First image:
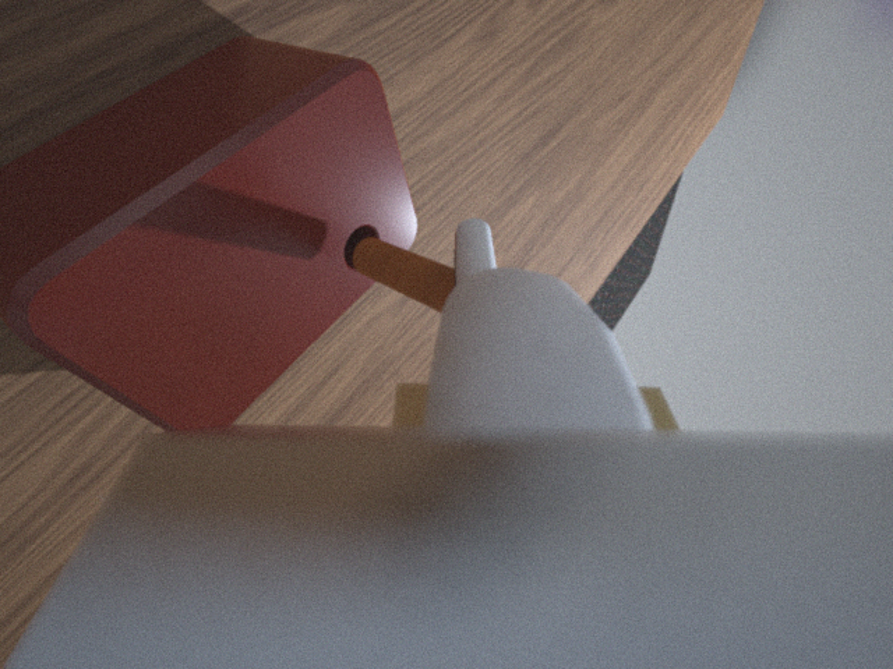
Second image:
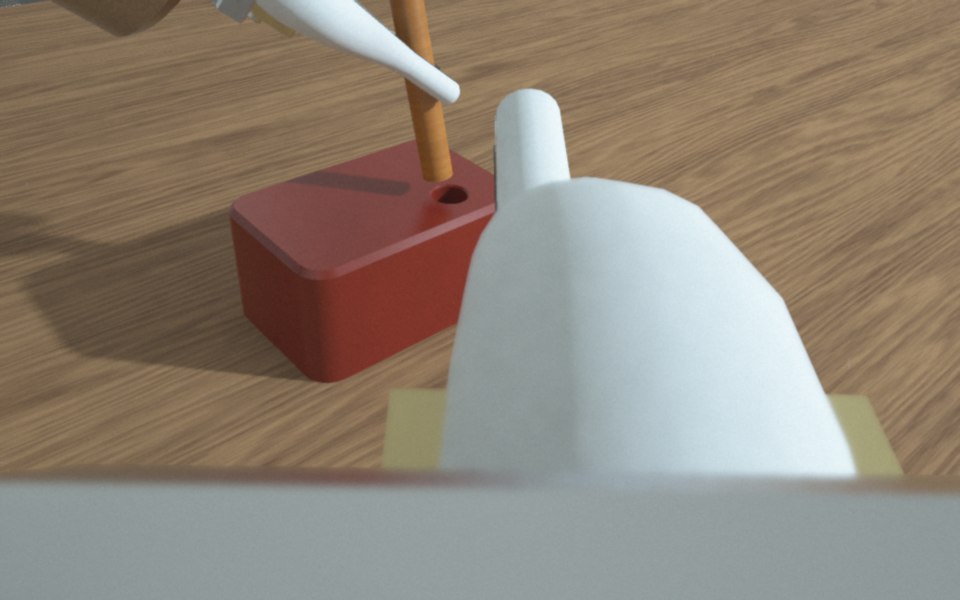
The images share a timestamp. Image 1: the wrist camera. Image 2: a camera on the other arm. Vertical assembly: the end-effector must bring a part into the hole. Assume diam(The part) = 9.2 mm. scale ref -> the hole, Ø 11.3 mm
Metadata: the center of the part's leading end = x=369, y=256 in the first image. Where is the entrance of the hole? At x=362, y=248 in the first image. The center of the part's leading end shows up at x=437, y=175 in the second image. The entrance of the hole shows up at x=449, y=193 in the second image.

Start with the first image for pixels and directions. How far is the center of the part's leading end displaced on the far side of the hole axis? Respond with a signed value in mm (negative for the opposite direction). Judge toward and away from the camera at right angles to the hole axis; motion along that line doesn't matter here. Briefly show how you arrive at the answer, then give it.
The first image: tip at x=369, y=256, hole at x=362, y=248
The second image: tip at x=437, y=175, hole at x=449, y=193
Let g be the gap along the axis, d the offset away from the first image's camera, and s the offset downward in the first image
s ≈ 1.0 mm
In the first image it looks 2.2 mm out along the axis: 0.76 g + 0.66 d = 2.2
In the second image it looks -3.8 mm across the axis (right is positive): 0.96 d - 0.3 s = -3.8
Solving: g = 6.1 mm, d = -3.6 mm
So: -3.6
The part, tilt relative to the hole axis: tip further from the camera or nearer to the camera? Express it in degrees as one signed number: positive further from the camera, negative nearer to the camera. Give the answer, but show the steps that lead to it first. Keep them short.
If it were straight, the part would be seen about 50° from end-on
It's seen about 38° from end-on
Its rear end leans 50 - 38 = 12° nearer to the camera, so its tip points further from the camera
So: 12
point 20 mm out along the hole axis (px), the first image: x=423, y=277
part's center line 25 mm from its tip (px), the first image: x=441, y=287
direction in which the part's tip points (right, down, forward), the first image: [-0.69, -0.36, 0.63]
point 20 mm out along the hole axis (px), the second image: x=452, y=135
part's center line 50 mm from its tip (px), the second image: x=407, y=8
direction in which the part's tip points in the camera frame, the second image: [0.14, 0.84, 0.53]
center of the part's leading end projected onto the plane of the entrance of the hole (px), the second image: x=437, y=193
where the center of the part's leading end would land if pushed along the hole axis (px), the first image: x=351, y=247
